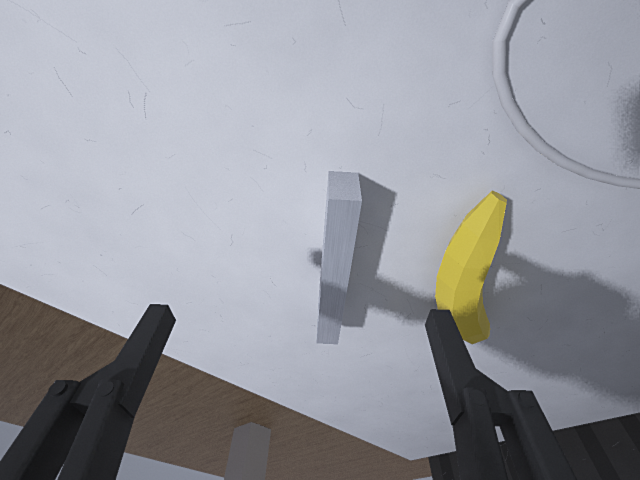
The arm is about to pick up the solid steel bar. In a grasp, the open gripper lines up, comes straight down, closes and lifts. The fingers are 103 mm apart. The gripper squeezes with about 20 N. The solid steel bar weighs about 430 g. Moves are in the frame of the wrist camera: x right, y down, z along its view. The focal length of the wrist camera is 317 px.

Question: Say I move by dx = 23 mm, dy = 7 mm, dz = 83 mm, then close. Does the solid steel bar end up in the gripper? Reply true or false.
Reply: true

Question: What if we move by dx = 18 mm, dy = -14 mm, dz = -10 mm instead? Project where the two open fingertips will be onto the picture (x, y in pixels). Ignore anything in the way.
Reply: (208, 281) and (485, 286)

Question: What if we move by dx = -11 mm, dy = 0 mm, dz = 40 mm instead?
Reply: (186, 295) and (380, 299)
